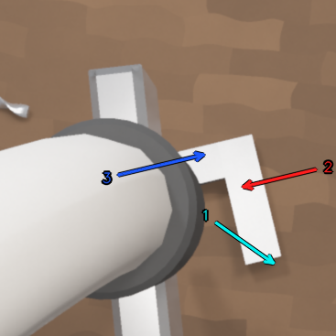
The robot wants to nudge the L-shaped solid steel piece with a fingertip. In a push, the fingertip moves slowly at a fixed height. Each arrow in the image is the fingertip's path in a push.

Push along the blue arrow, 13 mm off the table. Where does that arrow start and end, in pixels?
From [118, 174] to [203, 154]

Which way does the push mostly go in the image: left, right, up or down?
right

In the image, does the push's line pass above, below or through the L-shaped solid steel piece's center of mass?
Above it

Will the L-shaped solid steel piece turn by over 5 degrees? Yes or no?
Yes
